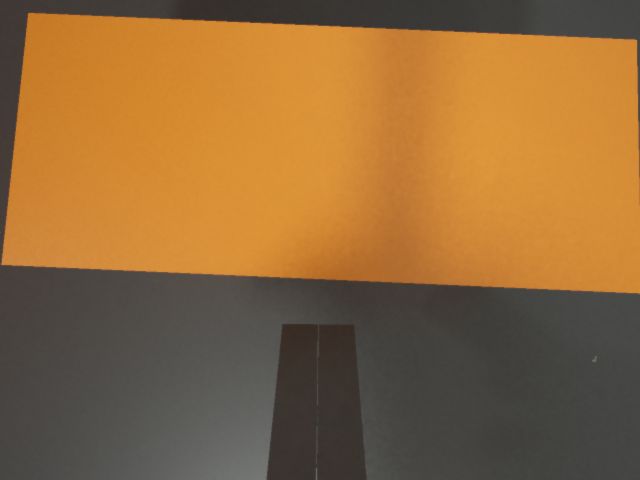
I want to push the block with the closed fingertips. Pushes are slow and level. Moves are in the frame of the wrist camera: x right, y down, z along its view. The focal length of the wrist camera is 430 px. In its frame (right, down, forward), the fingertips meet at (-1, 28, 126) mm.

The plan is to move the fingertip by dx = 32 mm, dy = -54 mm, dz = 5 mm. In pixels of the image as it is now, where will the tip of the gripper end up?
(425, 156)

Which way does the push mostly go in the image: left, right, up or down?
up

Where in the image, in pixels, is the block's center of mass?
(324, 185)

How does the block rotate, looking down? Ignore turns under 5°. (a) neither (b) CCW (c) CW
b

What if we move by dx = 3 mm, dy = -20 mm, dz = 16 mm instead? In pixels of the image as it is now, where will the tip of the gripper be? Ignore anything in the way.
(328, 263)

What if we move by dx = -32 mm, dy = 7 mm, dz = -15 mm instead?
(195, 377)

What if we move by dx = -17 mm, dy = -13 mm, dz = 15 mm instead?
(265, 285)

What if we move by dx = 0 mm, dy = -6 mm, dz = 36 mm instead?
(318, 300)
